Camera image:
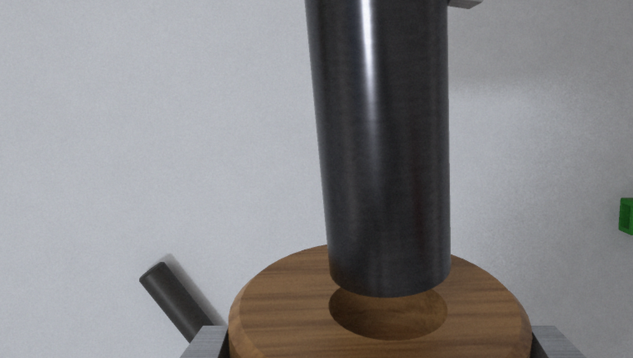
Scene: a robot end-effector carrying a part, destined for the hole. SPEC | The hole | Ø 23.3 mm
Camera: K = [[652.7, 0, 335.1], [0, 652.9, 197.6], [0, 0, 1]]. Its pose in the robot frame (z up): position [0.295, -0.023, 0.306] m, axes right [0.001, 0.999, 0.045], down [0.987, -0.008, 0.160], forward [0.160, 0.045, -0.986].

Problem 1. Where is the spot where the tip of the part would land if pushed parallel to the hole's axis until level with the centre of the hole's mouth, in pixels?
(387, 305)

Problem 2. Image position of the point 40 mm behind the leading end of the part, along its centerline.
(378, 55)

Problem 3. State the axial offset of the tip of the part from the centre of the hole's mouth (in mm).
8.8 mm

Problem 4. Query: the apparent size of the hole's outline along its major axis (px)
119 px

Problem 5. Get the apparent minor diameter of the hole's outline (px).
63 px

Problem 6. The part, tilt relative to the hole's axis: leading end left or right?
right

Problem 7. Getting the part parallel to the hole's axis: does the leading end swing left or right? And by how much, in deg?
left, 5°

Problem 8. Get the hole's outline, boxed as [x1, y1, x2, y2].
[328, 276, 447, 340]

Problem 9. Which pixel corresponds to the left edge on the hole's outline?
(328, 302)

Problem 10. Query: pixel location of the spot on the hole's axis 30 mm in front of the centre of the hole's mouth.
(394, 160)

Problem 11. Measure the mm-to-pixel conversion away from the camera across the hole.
2.7

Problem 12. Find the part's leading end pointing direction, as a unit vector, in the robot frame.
[0.97, 0.09, -0.22]

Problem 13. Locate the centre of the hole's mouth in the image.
(387, 305)

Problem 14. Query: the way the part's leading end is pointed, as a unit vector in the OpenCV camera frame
[0.08, 0.92, 0.38]

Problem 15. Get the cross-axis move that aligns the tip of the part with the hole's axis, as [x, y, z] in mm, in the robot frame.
[0.0, 0.0, 0.1]

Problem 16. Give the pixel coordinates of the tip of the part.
(389, 266)

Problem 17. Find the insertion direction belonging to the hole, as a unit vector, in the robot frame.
[0.97, 0.00, -0.23]
